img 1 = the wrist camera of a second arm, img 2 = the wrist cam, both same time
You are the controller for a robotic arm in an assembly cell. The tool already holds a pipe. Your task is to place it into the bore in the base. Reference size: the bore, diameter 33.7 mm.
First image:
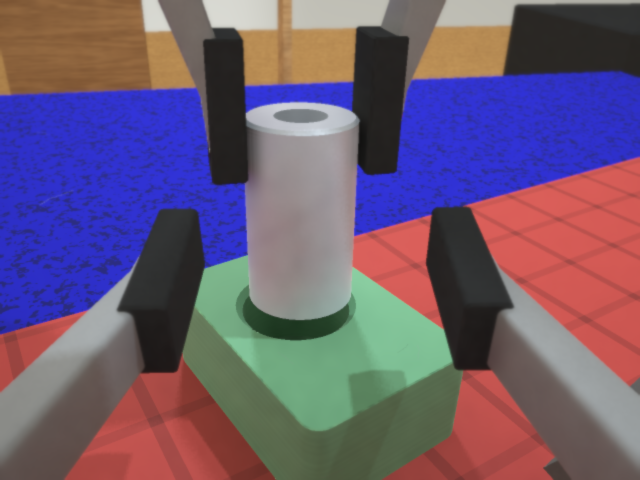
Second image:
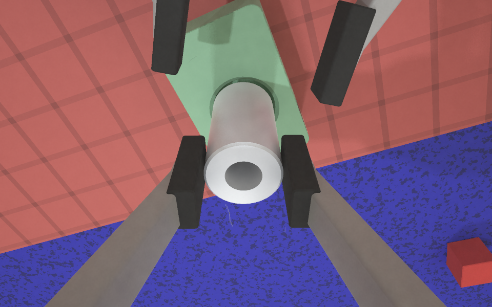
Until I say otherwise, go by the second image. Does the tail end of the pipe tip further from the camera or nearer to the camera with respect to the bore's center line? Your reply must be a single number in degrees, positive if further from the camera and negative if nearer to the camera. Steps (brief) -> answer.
If it were straight, the pipe would be seen about 26° from end-on
It's seen about 28° from end-on
Its tail end leans 28 - 26 = 2° further from the camera, so its tip points nearer to the camera
=> 2

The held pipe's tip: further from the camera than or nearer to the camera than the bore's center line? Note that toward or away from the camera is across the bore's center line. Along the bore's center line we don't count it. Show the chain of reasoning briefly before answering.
The second image: tip at x=243, y=110, bore at x=244, y=110
The first image: tip at x=300, y=291, bore at x=296, y=302
Let g be the gap along the axis, d the offset away from the second image's camera, and s the offset to the right in the second image
s ≈ -0.7 mm
In the second image it looks -0.1 mm out along the axis: 0.44 g + 0.9 d = -0.1
In the first image it looks 3.5 mm out along the axis: 0.82 g + 0.56 d - 0.11 s = 3.5
Solving: g = 6.4 mm, d = -3.2 mm
=> Nearer
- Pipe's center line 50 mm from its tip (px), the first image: x=300, y=130
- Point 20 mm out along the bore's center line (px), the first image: x=296, y=247
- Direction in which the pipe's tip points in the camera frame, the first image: [-0.02, 0.90, 0.45]
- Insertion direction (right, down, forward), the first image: [-0.03, 0.88, 0.48]
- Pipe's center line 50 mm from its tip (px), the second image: x=243, y=169
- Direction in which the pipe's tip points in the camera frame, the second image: [-0.01, -0.58, 0.81]
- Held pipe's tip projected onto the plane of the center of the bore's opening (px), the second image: x=243, y=104
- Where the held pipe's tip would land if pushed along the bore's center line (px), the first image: x=300, y=308
